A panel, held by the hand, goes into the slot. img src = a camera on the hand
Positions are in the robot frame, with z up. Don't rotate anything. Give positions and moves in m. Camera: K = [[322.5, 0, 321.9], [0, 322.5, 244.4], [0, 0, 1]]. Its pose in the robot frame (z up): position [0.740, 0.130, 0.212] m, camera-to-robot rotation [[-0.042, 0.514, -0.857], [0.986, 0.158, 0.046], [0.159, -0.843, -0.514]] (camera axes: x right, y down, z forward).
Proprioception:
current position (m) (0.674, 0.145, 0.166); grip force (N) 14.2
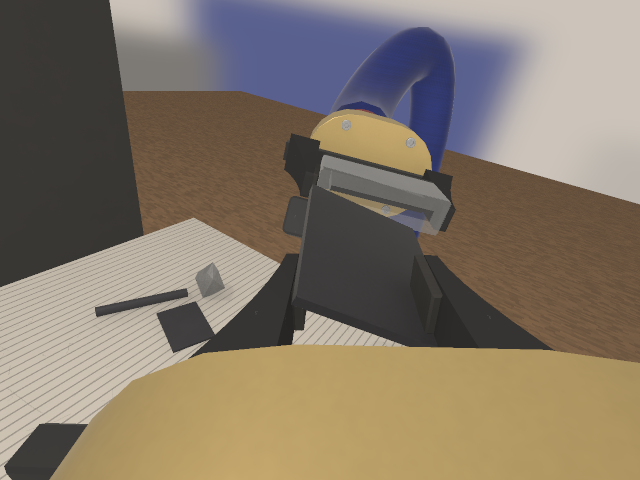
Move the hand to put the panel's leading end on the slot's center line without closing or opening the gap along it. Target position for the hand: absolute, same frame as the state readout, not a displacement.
(0.674, 0.153, 0.165)
